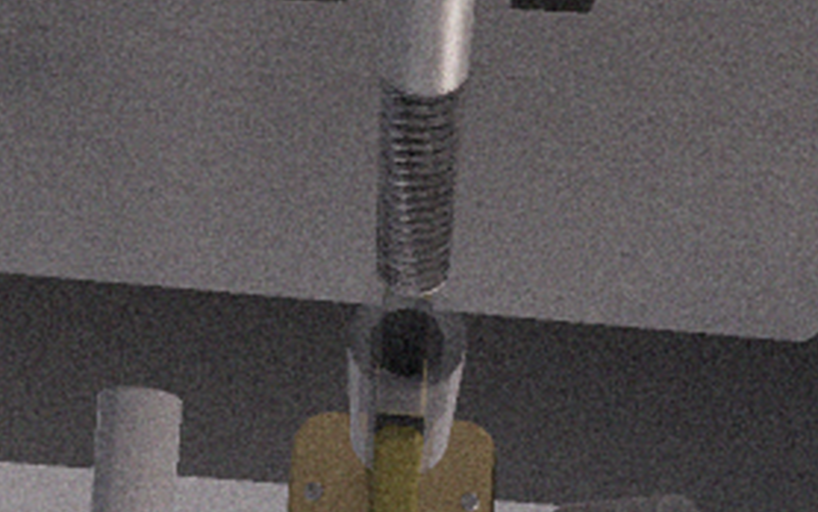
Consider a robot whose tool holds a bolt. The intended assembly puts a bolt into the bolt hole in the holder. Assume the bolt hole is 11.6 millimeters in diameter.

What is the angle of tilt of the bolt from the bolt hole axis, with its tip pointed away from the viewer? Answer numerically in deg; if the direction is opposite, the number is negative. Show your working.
If it were straight, the bolt would be seen about 30° from end-on
It's seen about 48° from end-on
Its tail end leans 48 - 30 = 18° away from the viewer, so its tip points toward the viewer
Final answer: -18

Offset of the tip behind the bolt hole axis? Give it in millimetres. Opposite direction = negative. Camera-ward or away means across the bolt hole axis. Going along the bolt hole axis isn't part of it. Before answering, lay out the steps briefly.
Tip at (412, 272), bolt hole at (407, 336)
Gap along the axis ≈ 25.9 mm
Pushed straight in, it lands at (404, 359)
Its miss has a component of 22.3 px toward the viewer
Scale that way ≈ 5.99 px/mm
Offset = 22.3 / 5.99 = 3.7 mm
Final answer: -3.7

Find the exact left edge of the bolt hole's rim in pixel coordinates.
(370, 333)

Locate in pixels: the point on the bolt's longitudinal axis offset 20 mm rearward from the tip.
(420, 140)

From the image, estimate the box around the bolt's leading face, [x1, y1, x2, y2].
[375, 247, 448, 297]

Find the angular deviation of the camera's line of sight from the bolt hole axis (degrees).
27

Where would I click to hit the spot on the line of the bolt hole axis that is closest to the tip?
(415, 246)
